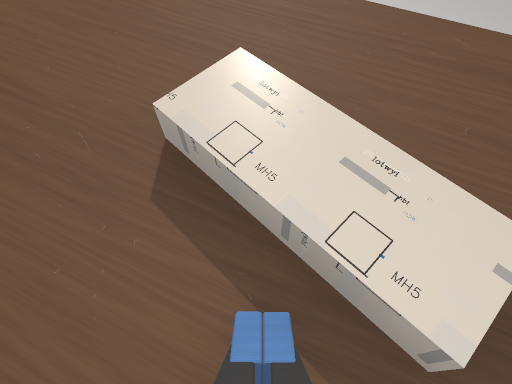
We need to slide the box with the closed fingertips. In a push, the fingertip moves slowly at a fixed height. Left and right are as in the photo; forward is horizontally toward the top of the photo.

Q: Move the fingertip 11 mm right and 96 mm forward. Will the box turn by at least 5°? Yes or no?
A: Yes

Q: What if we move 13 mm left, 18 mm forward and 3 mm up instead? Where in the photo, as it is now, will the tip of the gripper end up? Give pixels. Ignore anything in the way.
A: (232, 277)

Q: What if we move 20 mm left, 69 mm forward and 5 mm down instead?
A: (224, 188)

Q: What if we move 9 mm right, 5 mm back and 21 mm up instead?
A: (287, 325)
